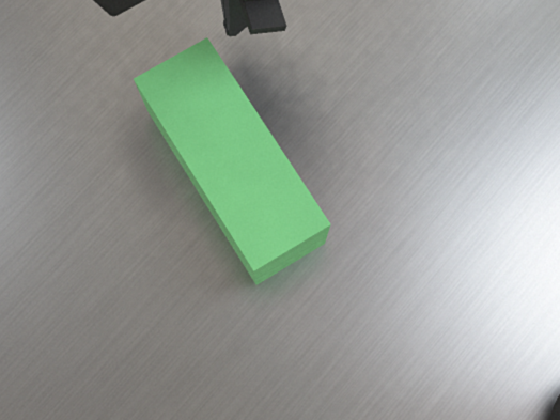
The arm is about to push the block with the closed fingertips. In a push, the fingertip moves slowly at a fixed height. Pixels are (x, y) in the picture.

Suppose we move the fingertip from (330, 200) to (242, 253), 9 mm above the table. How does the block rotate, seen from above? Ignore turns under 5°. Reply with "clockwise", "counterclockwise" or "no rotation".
clockwise
